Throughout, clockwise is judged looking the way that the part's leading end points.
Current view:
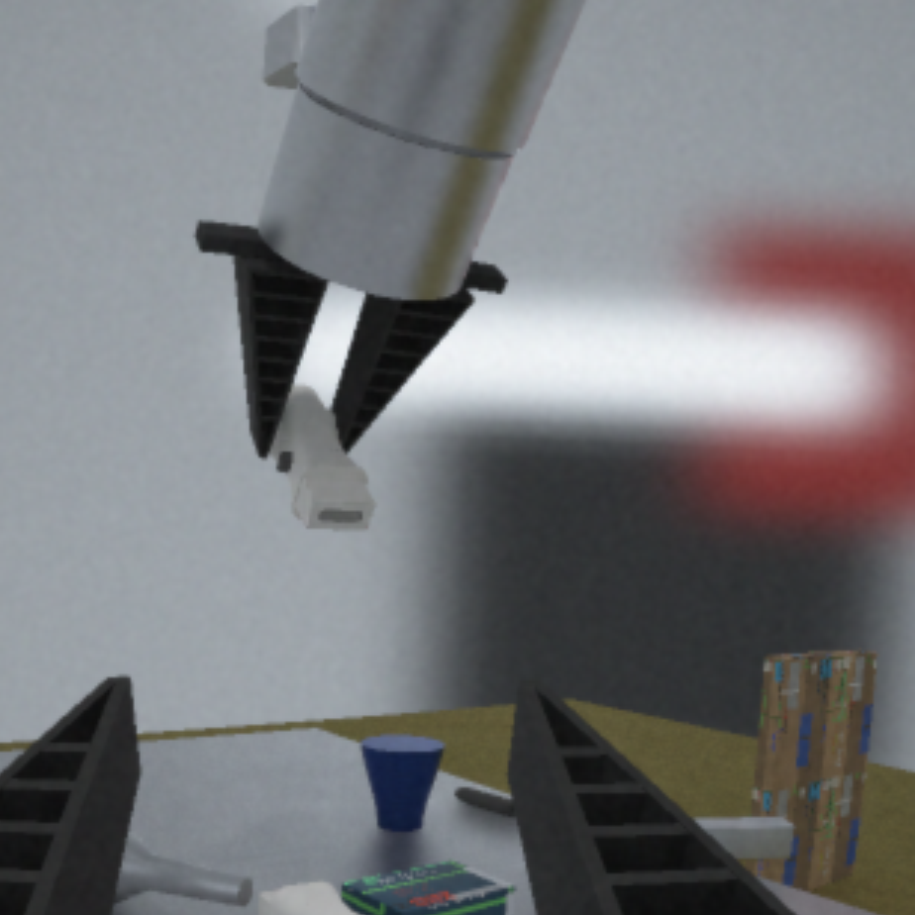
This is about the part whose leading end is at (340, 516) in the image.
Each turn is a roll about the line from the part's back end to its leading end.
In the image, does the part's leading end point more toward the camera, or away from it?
toward
